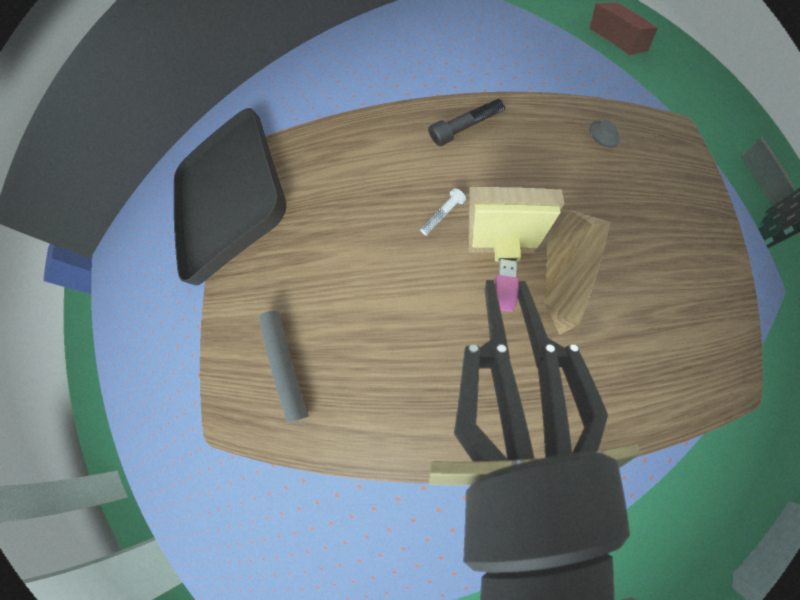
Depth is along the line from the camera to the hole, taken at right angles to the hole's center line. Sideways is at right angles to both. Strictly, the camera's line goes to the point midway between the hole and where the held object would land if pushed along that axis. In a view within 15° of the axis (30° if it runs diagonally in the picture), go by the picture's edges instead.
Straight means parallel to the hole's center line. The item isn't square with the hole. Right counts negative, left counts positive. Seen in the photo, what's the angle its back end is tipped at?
6°
